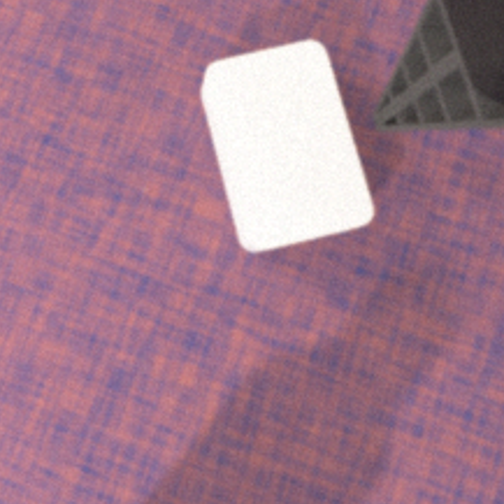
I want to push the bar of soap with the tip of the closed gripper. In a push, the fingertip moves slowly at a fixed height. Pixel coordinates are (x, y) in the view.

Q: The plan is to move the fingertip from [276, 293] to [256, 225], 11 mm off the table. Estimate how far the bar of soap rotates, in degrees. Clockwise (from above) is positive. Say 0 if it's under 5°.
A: 8
